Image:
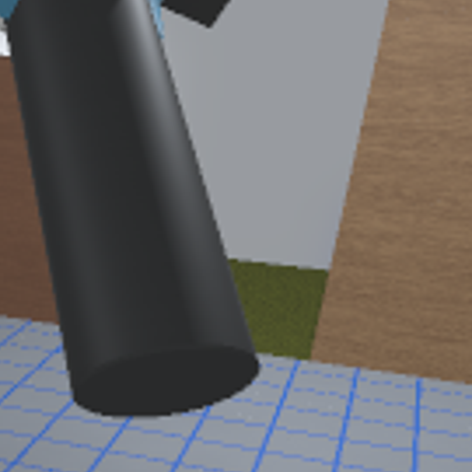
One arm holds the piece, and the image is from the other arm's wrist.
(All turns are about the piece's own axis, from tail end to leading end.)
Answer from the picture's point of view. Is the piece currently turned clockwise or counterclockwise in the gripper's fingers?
Counterclockwise
